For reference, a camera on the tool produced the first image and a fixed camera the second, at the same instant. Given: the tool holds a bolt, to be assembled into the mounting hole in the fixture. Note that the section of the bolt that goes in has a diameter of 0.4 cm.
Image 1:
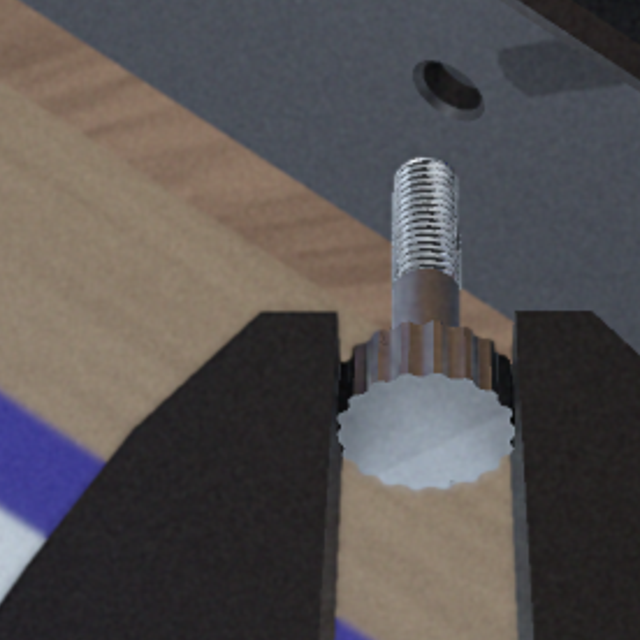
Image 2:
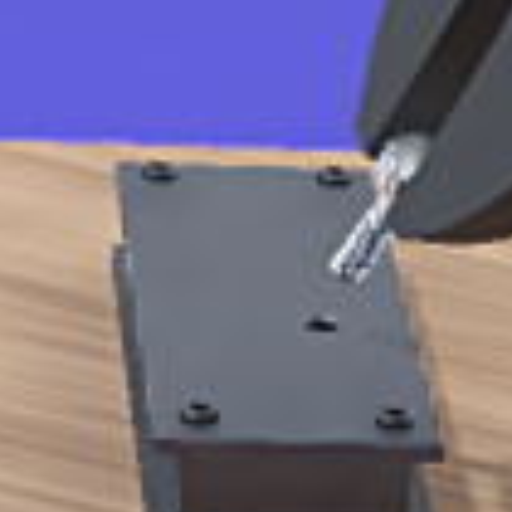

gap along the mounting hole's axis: 7.7 mm
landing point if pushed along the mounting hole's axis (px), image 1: (486, 90)
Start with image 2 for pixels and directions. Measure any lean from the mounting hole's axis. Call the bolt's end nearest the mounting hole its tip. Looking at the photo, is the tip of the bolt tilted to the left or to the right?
To the left.
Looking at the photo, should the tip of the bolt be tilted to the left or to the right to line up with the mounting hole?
To the right.
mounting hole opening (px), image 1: (448, 91)
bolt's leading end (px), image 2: (347, 271)
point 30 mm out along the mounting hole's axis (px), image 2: (337, 89)
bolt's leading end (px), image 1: (426, 179)
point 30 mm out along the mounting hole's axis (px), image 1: (192, 461)
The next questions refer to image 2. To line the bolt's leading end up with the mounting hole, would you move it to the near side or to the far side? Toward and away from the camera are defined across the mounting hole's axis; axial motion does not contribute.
far side
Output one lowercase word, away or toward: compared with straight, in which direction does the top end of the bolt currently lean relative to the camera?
toward
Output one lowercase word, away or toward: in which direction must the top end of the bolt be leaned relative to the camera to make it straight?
away
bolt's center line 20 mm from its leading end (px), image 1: (426, 429)
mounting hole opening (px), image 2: (321, 323)
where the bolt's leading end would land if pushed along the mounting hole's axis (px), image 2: (343, 330)
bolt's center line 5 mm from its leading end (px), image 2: (366, 245)
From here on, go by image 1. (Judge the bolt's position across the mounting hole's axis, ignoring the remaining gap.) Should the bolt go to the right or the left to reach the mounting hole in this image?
The left
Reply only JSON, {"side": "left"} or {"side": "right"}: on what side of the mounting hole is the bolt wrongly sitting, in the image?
{"side": "right"}
